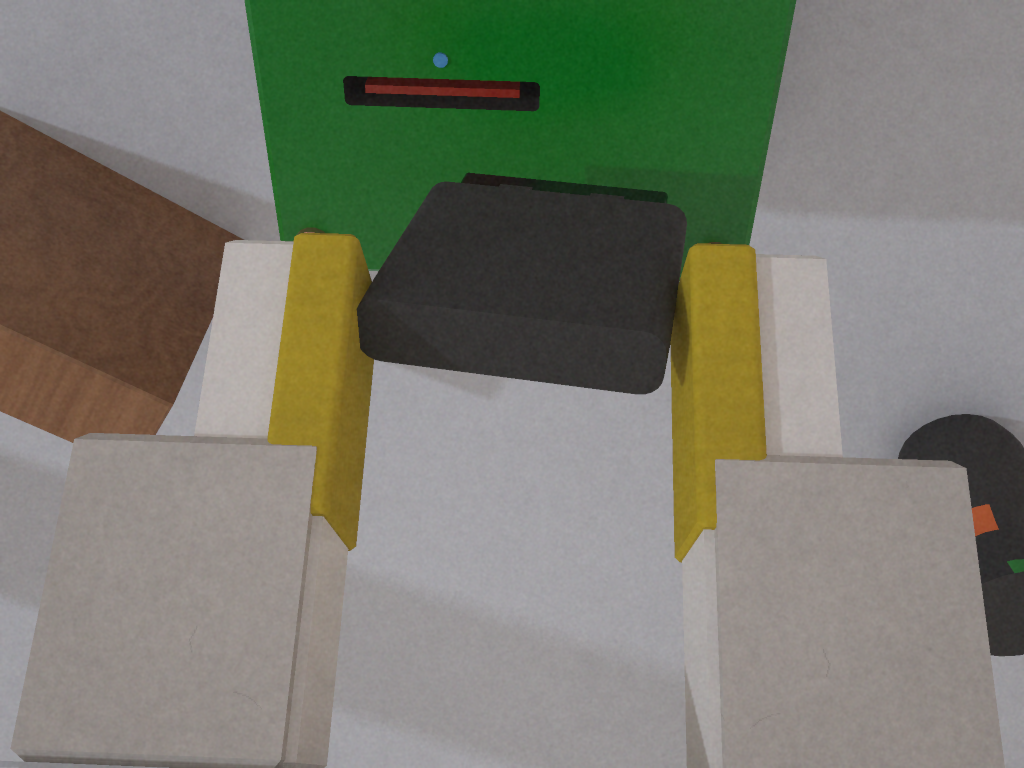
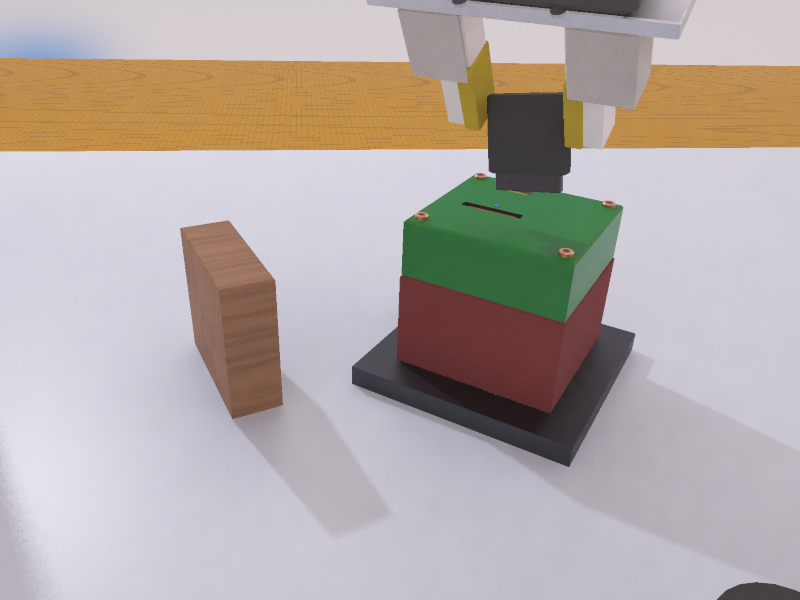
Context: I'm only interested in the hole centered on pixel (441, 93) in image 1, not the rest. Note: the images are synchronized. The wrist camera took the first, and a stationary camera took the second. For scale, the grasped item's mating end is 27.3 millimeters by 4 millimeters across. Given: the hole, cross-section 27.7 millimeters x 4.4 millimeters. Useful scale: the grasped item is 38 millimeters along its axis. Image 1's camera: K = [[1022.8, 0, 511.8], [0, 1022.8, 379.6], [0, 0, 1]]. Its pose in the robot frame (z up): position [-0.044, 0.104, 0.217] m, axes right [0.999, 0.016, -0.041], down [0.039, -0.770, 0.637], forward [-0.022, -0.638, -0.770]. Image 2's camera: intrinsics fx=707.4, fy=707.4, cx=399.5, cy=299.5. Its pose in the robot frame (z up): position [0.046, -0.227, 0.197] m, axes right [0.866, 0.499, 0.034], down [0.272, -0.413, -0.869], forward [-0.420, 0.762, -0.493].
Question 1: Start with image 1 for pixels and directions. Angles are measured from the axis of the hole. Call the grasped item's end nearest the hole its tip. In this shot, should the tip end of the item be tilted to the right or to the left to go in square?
It should be tilted to the left.
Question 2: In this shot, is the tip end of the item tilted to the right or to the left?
It's tilted to the right.
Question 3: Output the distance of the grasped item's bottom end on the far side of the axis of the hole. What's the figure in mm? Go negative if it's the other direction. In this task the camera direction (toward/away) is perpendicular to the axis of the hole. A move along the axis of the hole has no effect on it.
+5
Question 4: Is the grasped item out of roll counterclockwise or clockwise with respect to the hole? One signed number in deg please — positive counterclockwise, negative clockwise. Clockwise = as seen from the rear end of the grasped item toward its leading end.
+1
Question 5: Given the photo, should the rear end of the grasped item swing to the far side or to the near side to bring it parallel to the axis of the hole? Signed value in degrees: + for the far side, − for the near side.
+4
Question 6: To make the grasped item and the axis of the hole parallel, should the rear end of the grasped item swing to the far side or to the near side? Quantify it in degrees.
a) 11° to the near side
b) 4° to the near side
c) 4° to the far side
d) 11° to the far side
c
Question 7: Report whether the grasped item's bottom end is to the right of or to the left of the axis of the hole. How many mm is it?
18 mm right
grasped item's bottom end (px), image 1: (564, 195)
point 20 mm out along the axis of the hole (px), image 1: (426, 160)
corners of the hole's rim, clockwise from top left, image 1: (342, 75), (540, 82), (539, 111), (345, 105)
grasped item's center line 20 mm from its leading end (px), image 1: (537, 265)
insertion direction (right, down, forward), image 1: [0.04, -0.64, 0.77]
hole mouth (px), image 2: (491, 209)
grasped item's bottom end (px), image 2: (528, 190)
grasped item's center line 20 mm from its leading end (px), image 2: (528, 140)
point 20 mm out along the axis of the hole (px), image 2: (496, 165)
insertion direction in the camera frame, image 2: [-0.03, 0.87, 0.49]
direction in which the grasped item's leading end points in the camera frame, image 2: [0.07, 0.93, 0.36]
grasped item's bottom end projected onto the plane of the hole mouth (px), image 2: (524, 224)
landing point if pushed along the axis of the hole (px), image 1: (564, 143)
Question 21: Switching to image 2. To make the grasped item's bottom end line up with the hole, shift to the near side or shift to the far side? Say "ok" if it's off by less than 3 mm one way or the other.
far side
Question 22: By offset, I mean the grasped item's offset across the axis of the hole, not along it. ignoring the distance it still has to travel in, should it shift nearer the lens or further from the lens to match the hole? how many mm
further from the lens, 13 mm
